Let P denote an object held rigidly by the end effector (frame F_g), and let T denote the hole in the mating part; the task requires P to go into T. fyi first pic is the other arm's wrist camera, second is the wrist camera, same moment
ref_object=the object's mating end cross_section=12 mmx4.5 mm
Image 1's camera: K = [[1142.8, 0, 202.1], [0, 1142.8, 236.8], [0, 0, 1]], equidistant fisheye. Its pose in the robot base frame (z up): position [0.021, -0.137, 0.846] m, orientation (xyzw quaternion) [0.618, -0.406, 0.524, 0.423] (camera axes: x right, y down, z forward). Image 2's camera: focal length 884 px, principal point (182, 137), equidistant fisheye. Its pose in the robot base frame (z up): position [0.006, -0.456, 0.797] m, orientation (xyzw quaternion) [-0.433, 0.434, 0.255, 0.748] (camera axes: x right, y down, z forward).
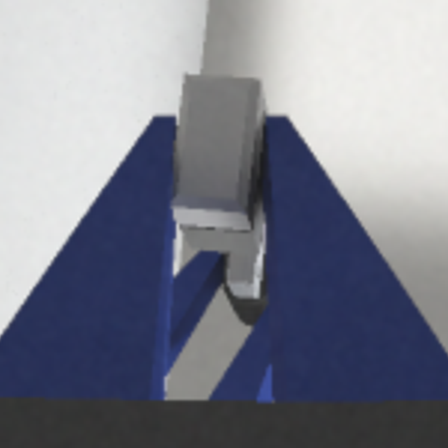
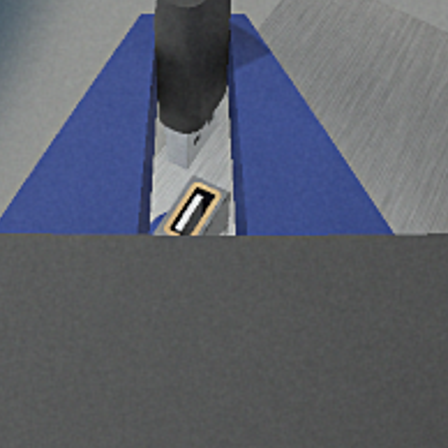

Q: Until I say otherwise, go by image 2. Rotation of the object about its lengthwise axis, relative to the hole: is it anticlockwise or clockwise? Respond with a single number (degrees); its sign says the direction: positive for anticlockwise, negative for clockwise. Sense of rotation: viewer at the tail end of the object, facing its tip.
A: 0
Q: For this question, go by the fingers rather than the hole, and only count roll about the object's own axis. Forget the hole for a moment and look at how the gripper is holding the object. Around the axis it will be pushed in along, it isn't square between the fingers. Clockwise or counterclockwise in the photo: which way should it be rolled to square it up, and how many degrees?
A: counterclockwise, 29 degrees
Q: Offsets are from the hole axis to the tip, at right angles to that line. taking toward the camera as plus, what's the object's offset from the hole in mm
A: +1 mm
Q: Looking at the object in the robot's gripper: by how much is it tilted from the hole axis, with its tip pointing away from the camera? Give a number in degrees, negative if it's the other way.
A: 0
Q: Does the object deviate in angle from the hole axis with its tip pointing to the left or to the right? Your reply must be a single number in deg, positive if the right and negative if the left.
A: 0
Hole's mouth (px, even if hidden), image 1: (232, 193)
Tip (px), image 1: (243, 247)
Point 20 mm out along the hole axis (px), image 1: (244, 228)
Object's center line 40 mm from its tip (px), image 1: (260, 293)
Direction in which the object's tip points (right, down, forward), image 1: [-0.12, -0.24, -0.96]
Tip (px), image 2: (192, 142)
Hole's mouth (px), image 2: (192, 212)
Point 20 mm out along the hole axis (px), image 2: (192, 159)
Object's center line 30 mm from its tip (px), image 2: (193, 34)
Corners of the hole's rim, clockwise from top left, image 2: (196, 186), (216, 195), (188, 239), (168, 229)
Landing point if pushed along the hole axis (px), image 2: (192, 218)
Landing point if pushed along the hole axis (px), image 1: (226, 202)
